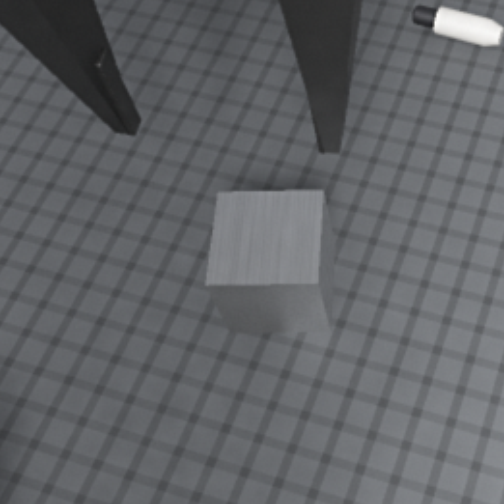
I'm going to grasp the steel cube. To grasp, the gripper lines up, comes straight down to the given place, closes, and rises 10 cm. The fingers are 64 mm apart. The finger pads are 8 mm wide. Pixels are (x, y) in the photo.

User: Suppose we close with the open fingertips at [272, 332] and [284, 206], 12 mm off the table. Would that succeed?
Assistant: Yes
